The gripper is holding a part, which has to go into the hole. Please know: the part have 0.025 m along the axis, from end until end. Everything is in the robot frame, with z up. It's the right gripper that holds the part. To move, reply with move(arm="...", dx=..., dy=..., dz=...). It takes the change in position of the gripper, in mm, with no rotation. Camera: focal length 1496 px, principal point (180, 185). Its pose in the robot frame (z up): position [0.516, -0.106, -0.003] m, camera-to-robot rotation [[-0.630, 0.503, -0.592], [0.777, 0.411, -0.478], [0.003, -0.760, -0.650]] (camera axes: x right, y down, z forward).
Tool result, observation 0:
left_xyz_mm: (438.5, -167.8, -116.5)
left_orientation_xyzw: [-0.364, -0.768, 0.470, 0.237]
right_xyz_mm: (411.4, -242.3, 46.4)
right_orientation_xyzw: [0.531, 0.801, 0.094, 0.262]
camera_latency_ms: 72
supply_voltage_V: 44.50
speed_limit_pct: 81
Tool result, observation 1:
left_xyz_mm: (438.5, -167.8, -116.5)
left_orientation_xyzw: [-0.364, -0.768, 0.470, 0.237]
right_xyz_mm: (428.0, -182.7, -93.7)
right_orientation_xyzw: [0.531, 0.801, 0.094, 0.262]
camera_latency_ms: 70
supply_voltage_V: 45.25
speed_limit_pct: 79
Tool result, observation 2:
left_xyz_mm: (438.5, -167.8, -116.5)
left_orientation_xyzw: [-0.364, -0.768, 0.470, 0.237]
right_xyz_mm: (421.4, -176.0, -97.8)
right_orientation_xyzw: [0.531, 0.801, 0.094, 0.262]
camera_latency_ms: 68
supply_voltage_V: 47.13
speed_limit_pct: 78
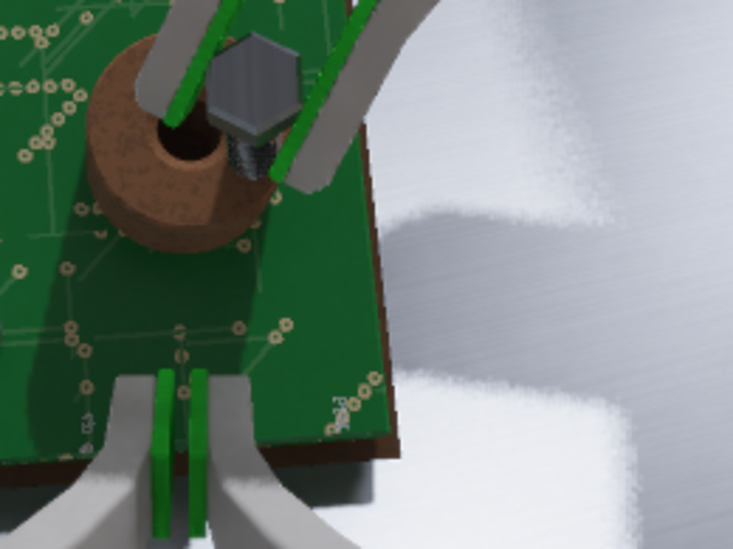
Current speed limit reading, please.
78%

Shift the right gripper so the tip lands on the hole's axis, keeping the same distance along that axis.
move(arm="right", dx=2.6, dy=-6.9, dz=2.2)
